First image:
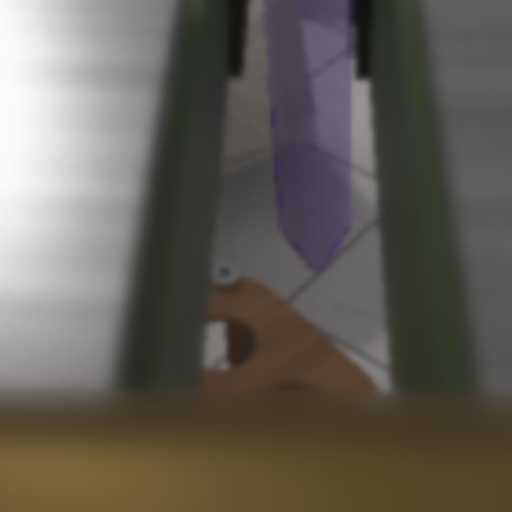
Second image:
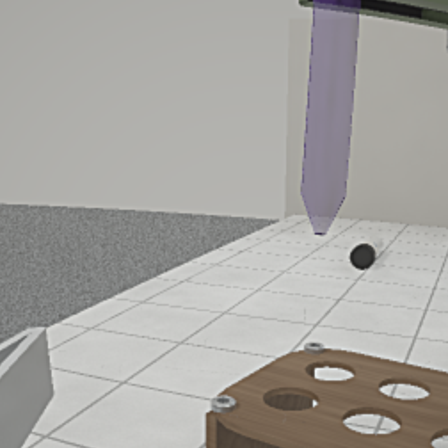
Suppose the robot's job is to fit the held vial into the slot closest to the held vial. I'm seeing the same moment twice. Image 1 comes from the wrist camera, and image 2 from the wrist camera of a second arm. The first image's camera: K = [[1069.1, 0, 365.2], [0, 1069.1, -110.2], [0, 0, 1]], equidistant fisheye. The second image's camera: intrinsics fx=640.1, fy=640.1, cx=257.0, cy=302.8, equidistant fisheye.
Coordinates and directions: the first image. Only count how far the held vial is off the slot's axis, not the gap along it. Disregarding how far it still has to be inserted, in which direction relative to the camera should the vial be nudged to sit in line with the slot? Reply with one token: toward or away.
toward
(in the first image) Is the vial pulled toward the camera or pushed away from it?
pushed
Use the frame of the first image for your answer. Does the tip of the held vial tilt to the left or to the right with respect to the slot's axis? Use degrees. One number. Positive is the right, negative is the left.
2
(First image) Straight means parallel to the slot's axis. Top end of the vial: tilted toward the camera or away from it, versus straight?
Toward
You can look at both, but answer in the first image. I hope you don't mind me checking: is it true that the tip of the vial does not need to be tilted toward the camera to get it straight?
No
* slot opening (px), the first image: (292, 410)
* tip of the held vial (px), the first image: (316, 264)
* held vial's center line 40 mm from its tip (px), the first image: (309, 54)
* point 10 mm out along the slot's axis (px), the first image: (291, 376)
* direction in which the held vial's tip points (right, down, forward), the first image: [0.00, 0.88, 0.47]
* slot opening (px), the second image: (330, 370)
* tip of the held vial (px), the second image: (320, 234)
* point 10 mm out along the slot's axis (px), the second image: (332, 333)
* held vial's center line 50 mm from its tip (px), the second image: (335, 26)
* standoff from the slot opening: 34.3 mm
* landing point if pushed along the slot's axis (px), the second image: (314, 366)
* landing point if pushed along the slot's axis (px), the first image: (315, 398)
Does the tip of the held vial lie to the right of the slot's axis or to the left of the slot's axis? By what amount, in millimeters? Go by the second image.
left, 4.2 mm
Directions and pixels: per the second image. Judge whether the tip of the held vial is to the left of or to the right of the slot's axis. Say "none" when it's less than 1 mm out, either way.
left
